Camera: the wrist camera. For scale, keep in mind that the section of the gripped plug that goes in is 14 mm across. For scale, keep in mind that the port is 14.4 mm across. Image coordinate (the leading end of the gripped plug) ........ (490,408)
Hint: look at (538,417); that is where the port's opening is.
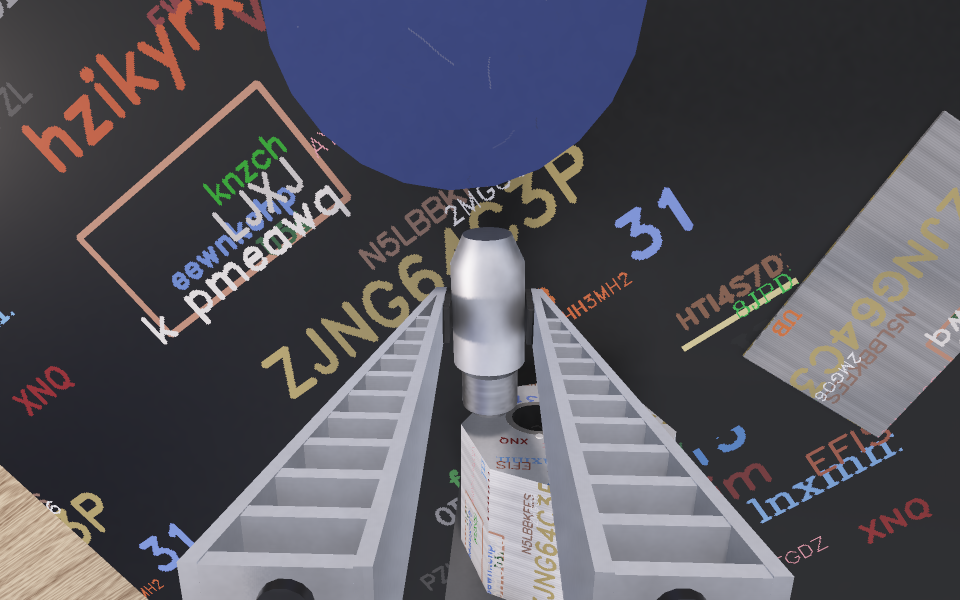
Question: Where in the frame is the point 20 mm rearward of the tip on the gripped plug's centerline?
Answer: (488,337)
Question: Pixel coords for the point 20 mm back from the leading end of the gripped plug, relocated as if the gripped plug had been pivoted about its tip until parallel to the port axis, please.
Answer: (491,336)
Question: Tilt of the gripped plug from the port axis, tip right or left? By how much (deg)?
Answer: 2 degrees right
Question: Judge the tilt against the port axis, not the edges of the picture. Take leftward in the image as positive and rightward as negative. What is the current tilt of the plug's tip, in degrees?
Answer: -2°
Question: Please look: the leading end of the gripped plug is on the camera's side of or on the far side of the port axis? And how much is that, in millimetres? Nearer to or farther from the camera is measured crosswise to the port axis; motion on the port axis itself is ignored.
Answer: 11 mm to the camera's side
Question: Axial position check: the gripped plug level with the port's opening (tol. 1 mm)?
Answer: no
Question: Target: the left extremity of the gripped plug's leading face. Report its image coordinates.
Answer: (471,407)
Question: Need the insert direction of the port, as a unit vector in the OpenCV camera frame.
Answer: [-0.01, 0.94, 0.34]
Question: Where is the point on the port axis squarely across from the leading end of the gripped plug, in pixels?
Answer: (539,390)
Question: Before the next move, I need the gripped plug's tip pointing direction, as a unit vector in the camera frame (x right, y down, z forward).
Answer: [0.02, 0.93, 0.37]
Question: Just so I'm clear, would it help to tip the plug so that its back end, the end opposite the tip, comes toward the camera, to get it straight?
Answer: No
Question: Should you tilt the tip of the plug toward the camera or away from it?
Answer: toward
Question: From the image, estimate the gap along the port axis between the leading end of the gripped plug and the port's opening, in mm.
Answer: 8
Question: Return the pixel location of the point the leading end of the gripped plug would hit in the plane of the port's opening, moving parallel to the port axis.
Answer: (489,436)
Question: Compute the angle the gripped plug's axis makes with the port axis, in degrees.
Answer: 3
